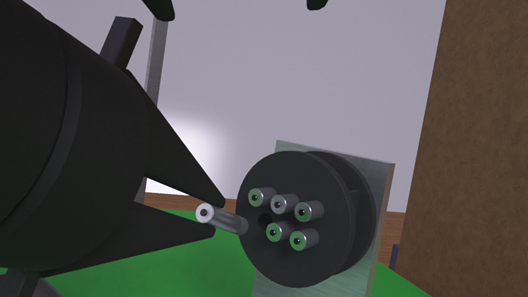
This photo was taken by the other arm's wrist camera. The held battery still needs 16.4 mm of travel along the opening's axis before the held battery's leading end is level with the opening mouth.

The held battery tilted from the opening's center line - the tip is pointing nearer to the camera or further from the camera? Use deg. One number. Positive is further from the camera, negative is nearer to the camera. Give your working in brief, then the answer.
Tip at (240, 226)
30 mm back along its center line: (217, 217)
If it were straight, that would be at (205, 233)
The difference has a component of 11.9 px nearer to the camera
At about 1.42 px/mm, that's 11.9 / 1.42 = 8.4 mm
Its rear end leans asin(8.4 / 30) = 16° that way, so its tip points further from the camera
=> 16
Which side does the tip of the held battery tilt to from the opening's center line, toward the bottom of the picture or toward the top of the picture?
down
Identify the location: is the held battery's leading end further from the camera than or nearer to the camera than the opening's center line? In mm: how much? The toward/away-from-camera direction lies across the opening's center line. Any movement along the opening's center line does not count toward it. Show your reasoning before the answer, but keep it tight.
Tip at (240, 226), opening at (265, 221)
Gap along the axis ≈ 16.4 mm
Pushed straight in, it lands at (257, 222)
Its miss has a component of 8.2 px further from the camera
Scale that way ≈ 1.33 px/mm
Offset = 8.2 / 1.33 = 6.2 mm
=> further, 6.2 mm
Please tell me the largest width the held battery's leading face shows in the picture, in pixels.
18 px
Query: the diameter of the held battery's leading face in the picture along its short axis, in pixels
16 px
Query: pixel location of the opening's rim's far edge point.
(258, 223)
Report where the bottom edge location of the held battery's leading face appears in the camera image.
(241, 234)
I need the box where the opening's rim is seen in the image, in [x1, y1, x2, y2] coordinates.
[257, 212, 272, 230]
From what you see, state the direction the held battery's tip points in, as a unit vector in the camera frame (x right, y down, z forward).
[0.36, 0.30, 0.88]
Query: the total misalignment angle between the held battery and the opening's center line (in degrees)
21°
